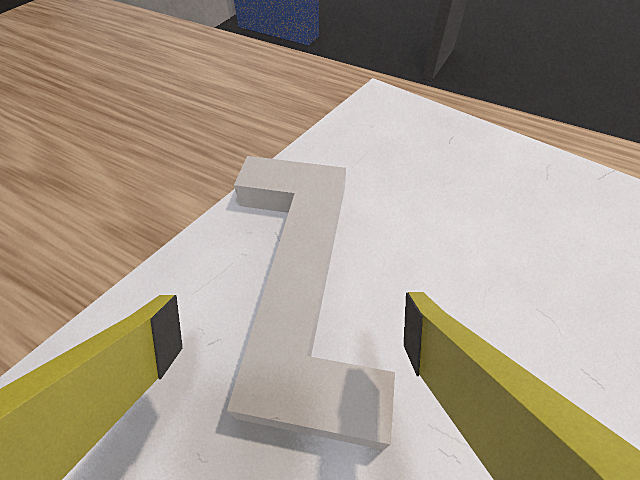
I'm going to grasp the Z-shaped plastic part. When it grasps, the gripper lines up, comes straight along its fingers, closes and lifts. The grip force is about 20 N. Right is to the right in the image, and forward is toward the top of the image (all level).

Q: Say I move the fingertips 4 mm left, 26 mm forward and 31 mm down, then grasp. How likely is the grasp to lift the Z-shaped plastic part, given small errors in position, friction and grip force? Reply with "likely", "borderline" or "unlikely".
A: borderline

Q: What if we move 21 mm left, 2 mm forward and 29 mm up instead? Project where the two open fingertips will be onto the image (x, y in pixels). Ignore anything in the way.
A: [71, 272] and [347, 268]

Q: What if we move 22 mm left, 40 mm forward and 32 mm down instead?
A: [174, 270] and [334, 268]
